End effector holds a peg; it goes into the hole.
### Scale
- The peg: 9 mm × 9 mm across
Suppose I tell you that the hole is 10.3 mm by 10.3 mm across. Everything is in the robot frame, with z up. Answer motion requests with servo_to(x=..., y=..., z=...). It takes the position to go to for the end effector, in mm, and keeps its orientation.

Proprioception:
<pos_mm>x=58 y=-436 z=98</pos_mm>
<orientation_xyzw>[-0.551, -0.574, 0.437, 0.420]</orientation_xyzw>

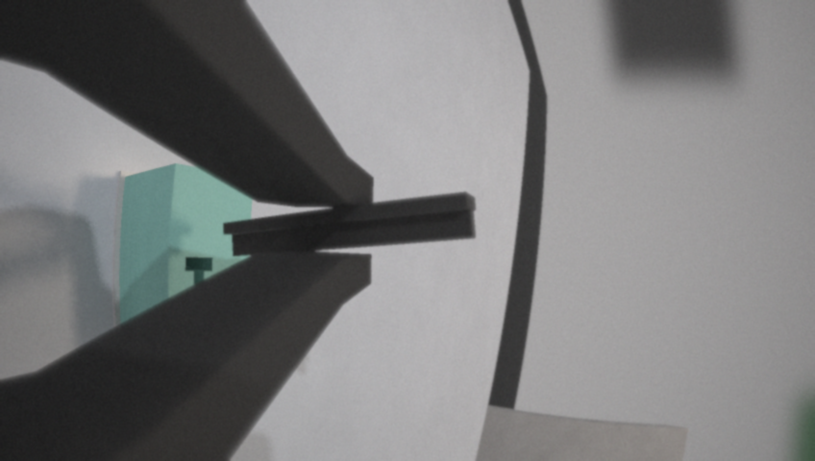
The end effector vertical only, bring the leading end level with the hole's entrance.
servo_to(x=58, y=-436, z=79)
